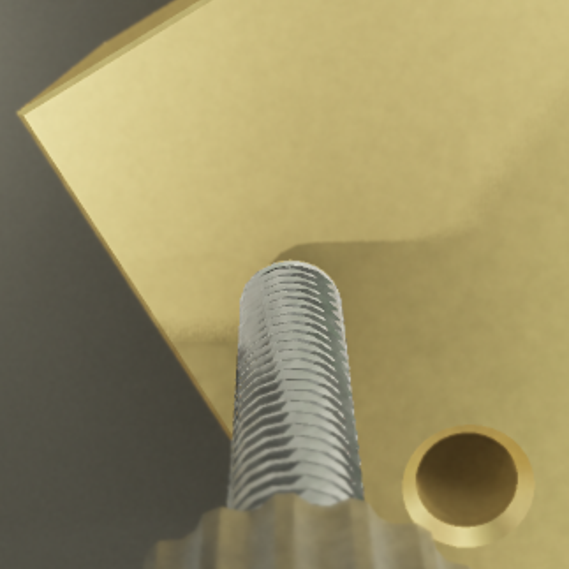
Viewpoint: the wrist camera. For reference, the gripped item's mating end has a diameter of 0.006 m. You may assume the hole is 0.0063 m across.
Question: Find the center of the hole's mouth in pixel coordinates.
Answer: [468, 486]

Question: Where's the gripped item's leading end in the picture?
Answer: [291, 305]

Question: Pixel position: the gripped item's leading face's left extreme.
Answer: [241, 312]

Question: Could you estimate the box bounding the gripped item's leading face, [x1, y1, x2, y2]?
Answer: [241, 258, 340, 350]

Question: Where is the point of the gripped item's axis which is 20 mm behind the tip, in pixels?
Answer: [295, 495]

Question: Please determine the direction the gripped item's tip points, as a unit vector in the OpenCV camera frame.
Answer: [-0.01, -0.31, 0.95]

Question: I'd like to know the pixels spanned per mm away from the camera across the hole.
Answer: 15.2

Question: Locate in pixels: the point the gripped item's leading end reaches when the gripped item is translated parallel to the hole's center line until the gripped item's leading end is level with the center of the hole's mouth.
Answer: [291, 294]

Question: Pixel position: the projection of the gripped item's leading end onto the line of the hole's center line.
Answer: [472, 502]

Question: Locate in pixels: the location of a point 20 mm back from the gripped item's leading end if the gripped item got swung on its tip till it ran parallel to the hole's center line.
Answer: [286, 450]

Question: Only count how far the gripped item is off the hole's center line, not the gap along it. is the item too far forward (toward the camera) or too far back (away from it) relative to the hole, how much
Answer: too far forward, 14 mm

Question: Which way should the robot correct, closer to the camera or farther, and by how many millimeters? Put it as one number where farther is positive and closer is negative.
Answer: +14 mm

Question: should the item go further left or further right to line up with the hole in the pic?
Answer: further right

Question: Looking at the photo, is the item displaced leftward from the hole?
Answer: Yes

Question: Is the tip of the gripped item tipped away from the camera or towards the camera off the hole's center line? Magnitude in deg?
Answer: Towards, 6 deg

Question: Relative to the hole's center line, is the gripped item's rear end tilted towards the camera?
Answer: No
